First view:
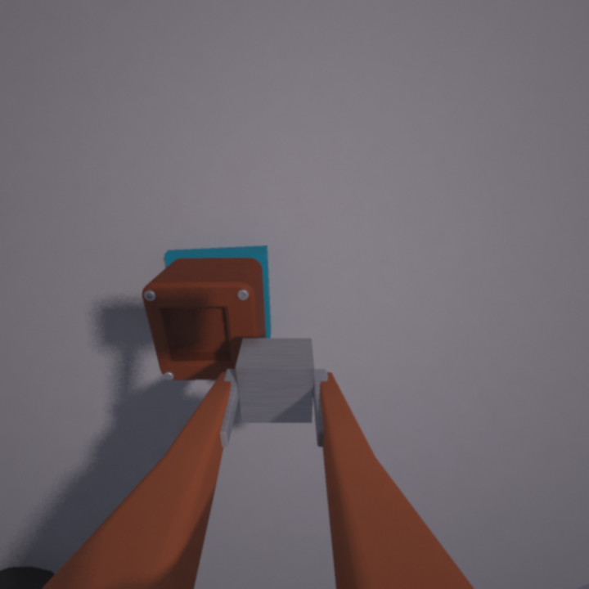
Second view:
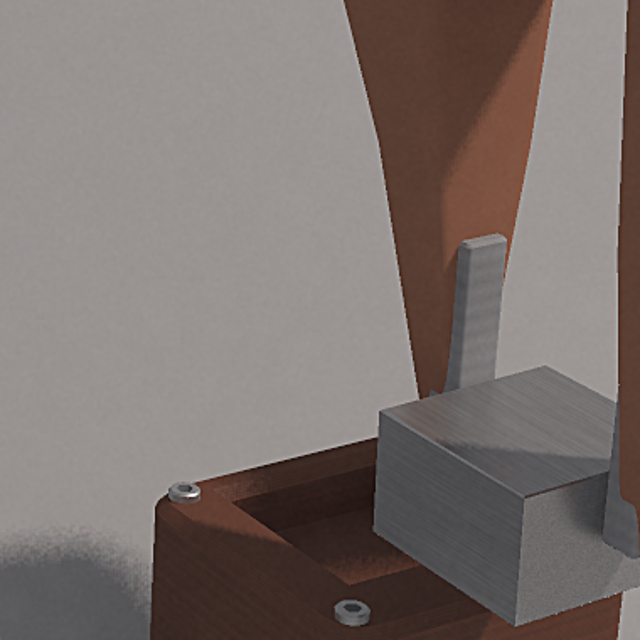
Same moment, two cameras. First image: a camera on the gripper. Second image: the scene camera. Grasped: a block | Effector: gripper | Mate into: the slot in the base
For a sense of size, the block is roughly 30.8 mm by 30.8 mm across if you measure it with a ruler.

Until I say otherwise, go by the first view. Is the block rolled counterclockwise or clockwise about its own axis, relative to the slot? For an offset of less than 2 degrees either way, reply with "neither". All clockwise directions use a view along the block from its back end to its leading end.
neither
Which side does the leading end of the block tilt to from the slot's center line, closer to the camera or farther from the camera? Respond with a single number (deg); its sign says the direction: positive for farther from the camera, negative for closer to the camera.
-2
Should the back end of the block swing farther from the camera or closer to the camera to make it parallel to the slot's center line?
Closer
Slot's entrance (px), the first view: (195, 337)
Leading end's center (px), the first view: (277, 364)
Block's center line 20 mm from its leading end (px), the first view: (275, 396)
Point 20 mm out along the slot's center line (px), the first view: (182, 362)
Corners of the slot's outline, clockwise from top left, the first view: (158, 310), (224, 309), (230, 363), (170, 363)
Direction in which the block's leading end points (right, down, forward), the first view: [0.00, -0.45, 0.89]
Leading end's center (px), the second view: (526, 552)
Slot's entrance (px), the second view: (369, 511)
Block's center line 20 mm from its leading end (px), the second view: (535, 427)
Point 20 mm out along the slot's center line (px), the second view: (377, 398)
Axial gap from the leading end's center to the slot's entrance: 14.3 mm
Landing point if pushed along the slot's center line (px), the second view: (517, 639)
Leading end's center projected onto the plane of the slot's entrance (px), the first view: (279, 347)
